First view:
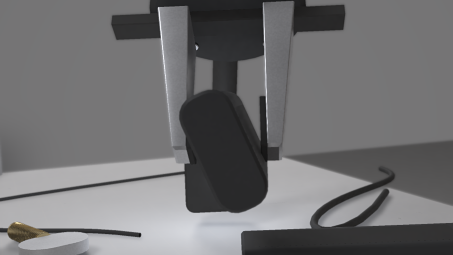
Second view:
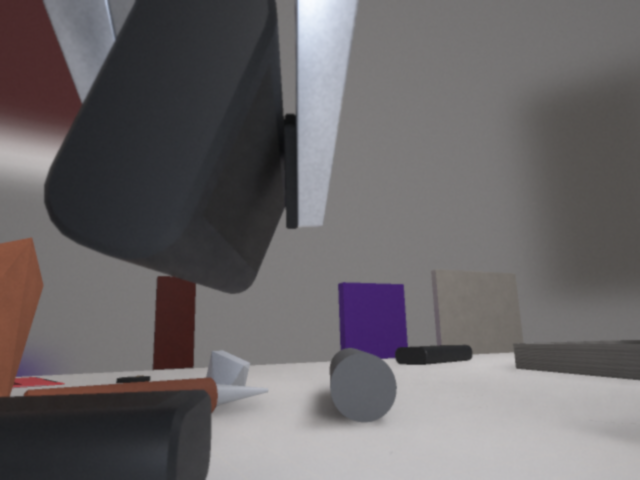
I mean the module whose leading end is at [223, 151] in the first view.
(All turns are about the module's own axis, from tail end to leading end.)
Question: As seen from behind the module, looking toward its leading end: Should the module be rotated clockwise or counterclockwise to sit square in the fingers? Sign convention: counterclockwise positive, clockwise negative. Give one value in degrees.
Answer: 23
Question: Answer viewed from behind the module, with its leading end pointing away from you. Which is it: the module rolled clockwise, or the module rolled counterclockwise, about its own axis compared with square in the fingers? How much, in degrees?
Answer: 23° clockwise
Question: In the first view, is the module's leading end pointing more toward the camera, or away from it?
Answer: Toward
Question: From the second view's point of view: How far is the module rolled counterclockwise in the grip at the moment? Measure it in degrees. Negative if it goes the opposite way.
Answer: -23
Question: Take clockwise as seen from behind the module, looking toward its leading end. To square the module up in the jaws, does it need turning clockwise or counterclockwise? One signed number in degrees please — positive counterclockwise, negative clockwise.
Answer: 23
